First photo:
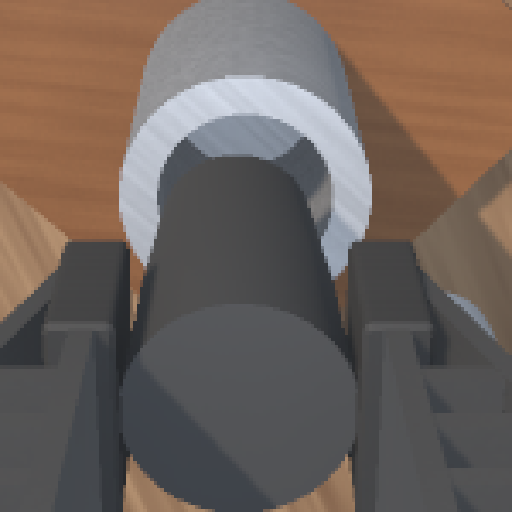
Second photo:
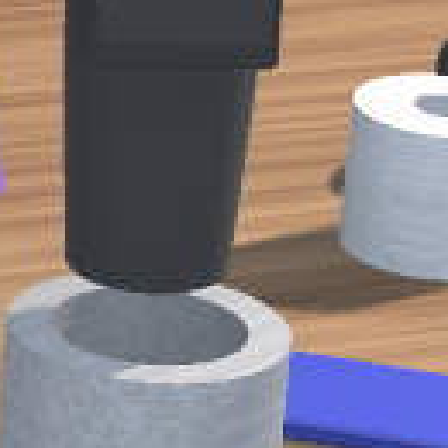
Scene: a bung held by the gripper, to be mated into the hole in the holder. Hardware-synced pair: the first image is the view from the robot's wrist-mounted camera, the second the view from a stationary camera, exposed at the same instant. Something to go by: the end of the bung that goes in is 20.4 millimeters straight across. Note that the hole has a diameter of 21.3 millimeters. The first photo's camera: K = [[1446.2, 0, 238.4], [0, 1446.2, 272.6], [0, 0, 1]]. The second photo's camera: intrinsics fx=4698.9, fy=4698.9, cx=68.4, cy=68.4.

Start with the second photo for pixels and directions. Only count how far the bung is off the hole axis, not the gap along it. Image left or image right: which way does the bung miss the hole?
Image left
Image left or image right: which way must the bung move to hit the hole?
Image right
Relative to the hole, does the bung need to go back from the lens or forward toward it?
Forward toward the lens, 1.0 mm.
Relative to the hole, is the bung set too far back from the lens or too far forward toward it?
Too far back from the lens, 1.0 mm.
